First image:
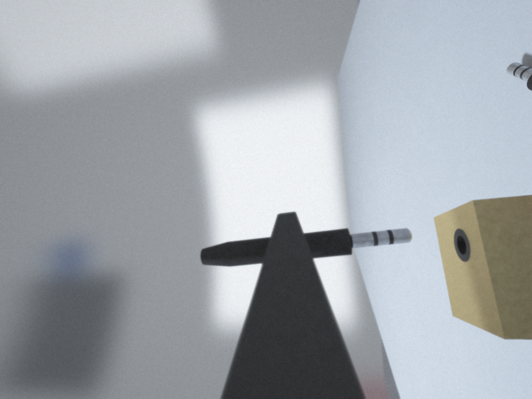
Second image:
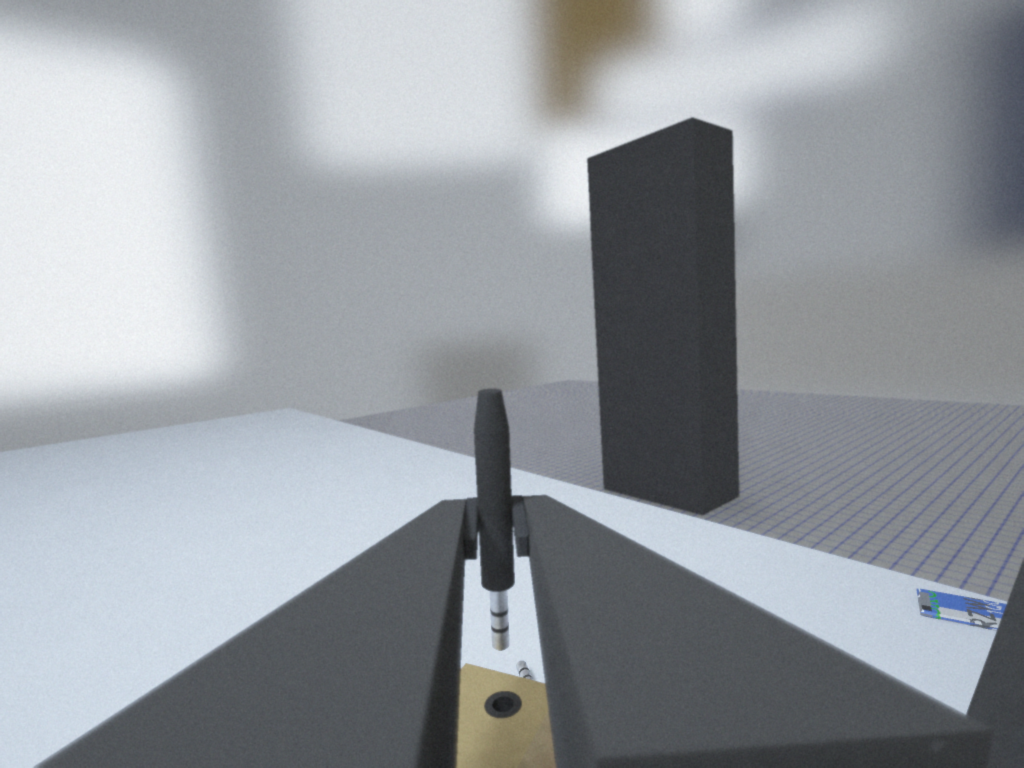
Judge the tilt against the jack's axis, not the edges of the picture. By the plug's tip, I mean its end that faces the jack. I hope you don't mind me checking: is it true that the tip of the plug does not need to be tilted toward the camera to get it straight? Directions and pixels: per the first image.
No
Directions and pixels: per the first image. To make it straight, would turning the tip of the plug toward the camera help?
Yes
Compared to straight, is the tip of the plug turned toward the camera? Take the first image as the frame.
No
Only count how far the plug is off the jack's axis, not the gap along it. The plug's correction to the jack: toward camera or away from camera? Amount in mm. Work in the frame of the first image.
Toward camera, 1 mm.
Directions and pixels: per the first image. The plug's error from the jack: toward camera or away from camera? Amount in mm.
Away from camera, 1 mm.
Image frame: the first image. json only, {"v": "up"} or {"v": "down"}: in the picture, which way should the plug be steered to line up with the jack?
{"v": "down"}
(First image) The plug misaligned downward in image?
No
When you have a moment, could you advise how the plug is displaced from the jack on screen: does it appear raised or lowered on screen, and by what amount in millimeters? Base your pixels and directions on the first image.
Raised, 3 mm
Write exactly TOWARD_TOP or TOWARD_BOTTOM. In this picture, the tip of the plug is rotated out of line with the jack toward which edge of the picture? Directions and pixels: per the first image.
TOWARD_TOP
